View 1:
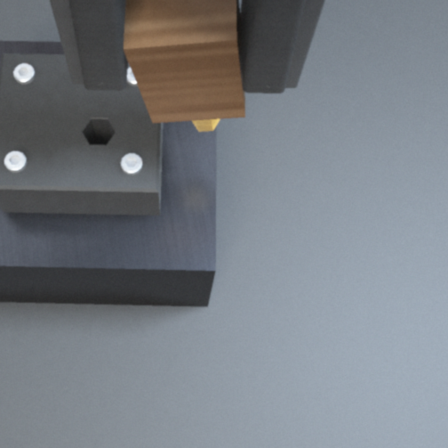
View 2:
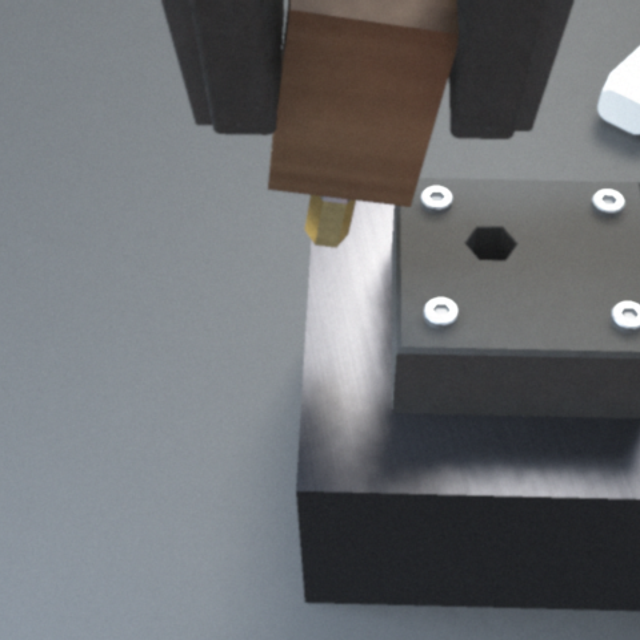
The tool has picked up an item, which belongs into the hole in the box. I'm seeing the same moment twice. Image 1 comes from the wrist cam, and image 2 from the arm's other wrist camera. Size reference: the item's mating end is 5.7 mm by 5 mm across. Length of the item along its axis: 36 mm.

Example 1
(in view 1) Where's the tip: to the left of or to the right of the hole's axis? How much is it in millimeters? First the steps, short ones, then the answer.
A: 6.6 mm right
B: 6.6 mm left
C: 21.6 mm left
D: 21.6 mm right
Tip at (206, 120), hole at (98, 131)
Gap along the axis ≈ 2.7 mm
Pushed straight in, it lands at (205, 127)
Its miss has a component of 106.8 px right
Scale that way ≈ 4.94 px/mm
Offset = 106.8 / 4.94 = 21.6 mm
So: D

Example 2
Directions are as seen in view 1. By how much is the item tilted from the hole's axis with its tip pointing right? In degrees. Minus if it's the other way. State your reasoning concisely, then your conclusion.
Tip at (206, 120)
30 mm back along its center line: (184, 29)
If it were straight, that would be at (214, 26)
The difference has a component of 29.6 px left
At about 6.44 px/mm, that's 29.6 / 6.44 = 4.6 mm
Its back end leans asin(4.6 / 30) = 9° that way, so its tip points right
So: 9

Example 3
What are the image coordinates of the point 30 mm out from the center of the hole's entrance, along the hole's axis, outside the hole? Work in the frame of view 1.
(77, 42)

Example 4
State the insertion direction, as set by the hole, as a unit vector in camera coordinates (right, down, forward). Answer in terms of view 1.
[0.01, 0.28, 0.96]

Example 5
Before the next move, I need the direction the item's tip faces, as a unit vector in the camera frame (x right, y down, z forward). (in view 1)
[0.16, 0.27, 0.95]

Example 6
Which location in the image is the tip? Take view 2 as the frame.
(326, 233)

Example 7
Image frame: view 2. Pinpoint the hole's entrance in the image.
(491, 243)

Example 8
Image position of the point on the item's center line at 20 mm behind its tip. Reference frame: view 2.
(351, 109)

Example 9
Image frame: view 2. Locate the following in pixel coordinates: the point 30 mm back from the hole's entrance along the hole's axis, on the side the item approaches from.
(525, 49)

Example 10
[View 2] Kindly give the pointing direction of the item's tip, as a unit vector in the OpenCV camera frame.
[-0.15, 0.58, 0.80]

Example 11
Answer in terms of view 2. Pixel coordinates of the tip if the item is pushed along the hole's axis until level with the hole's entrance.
(326, 248)
